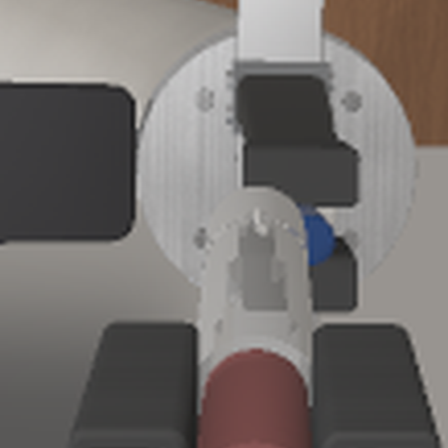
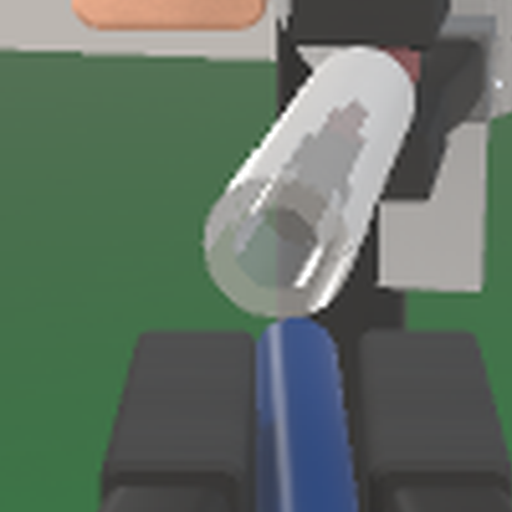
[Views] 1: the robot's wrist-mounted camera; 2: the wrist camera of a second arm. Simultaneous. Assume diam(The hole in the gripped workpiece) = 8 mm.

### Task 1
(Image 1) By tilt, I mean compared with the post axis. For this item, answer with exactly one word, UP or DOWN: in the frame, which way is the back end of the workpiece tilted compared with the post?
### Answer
DOWN

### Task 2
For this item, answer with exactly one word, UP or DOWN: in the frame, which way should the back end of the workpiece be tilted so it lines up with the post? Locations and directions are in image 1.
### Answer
UP

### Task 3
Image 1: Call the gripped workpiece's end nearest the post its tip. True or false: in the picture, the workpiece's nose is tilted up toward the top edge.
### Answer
True

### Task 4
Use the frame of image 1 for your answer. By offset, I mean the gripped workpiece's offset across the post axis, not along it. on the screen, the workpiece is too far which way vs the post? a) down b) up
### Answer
b

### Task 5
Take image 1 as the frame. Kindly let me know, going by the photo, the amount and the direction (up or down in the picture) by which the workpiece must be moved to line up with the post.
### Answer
Down, 1.6 mm

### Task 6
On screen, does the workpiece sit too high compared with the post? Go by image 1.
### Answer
Yes

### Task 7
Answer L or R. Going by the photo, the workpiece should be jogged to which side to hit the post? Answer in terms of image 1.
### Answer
R

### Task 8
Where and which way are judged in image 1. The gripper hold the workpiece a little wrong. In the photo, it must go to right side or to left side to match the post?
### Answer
Right side
